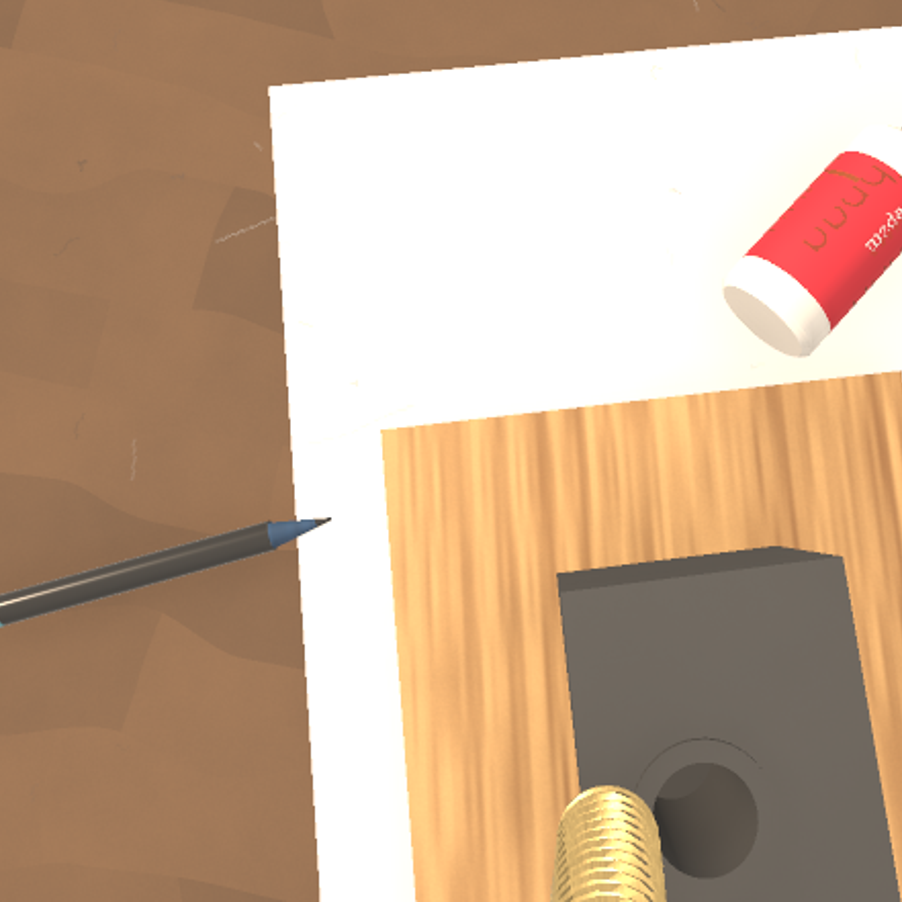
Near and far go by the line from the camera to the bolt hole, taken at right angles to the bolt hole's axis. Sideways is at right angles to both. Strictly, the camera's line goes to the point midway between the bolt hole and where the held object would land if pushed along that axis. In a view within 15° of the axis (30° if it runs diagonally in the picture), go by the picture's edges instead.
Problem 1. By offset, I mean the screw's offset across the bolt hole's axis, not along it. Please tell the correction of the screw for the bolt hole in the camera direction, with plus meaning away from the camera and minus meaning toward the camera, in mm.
+7.5 mm

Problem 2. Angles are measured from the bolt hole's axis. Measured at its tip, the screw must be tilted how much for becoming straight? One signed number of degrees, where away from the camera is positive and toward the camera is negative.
+9.3°

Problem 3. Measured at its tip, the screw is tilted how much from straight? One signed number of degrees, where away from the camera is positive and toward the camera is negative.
-9.3°

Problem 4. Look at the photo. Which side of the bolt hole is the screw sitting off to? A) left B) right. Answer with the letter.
A

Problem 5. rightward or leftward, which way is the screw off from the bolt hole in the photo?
leftward

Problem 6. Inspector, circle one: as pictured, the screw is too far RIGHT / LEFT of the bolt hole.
Left

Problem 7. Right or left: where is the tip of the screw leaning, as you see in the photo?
right

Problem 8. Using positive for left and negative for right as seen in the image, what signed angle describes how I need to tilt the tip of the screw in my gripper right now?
7.5°
